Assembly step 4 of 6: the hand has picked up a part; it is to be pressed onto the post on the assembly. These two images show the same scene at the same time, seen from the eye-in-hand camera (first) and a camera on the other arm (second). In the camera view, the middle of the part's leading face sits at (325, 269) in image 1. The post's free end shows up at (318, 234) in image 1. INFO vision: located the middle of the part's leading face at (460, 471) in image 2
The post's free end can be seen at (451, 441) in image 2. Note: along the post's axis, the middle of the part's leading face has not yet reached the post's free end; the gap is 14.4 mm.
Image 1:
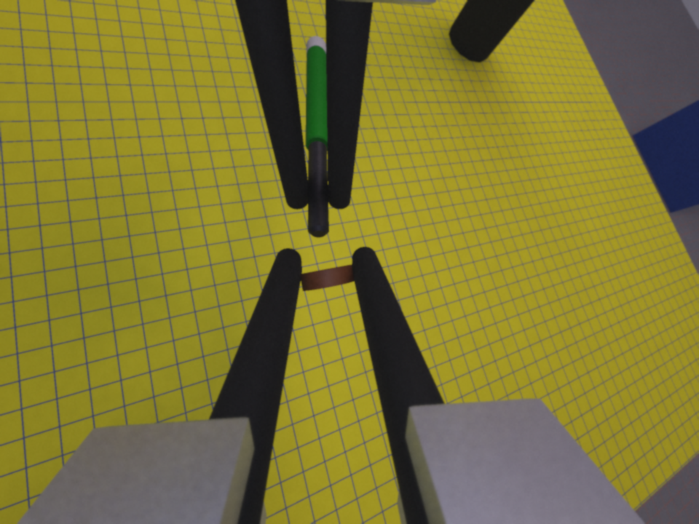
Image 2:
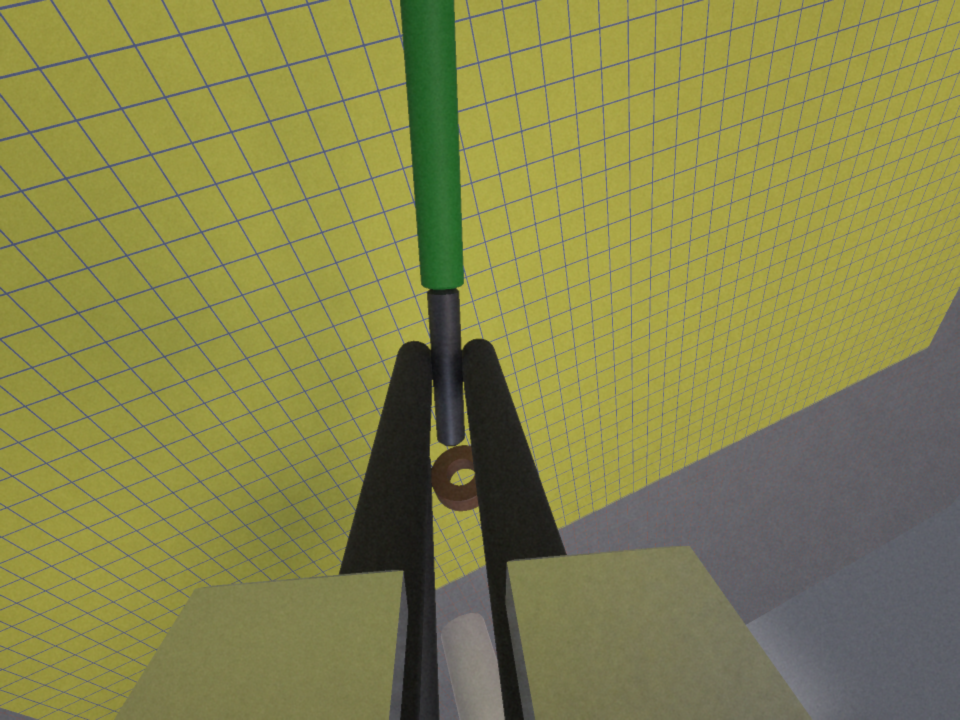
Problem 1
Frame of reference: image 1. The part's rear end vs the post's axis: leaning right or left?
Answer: right

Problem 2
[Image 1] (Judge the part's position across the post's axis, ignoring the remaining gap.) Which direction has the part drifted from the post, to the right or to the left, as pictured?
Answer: It has drifted to the right.

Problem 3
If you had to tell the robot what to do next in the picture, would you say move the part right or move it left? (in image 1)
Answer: I'd say move it left.

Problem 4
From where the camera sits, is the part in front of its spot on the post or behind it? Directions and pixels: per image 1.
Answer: behind

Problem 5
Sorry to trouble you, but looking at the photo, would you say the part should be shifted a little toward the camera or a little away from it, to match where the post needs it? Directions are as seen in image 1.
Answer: toward

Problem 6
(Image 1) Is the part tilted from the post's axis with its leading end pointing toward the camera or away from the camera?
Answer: toward

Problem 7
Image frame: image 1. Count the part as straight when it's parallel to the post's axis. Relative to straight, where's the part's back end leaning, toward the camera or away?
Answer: It's leaning away from the camera.

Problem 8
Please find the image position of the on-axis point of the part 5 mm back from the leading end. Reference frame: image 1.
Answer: (328, 281)

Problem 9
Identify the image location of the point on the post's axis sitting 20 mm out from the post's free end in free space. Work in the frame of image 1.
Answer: (319, 279)

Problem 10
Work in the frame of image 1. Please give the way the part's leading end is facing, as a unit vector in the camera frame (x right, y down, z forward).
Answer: [-0.18, -0.98, 0.01]

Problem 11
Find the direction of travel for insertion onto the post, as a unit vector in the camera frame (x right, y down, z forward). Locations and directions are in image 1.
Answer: [-0.05, -0.91, 0.41]

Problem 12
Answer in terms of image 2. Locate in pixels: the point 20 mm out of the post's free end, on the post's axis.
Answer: (454, 492)

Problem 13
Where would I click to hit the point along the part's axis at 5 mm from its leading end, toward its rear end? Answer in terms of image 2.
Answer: (463, 478)

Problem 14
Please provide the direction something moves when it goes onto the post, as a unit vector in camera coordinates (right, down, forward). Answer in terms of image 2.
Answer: [-0.02, -0.93, -0.36]

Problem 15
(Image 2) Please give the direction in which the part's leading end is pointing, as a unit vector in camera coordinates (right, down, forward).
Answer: [-0.14, -0.71, -0.69]

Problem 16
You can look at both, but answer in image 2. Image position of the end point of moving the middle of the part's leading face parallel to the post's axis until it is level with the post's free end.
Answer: (459, 435)

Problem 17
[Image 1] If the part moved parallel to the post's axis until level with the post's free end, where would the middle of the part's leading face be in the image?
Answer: (325, 238)
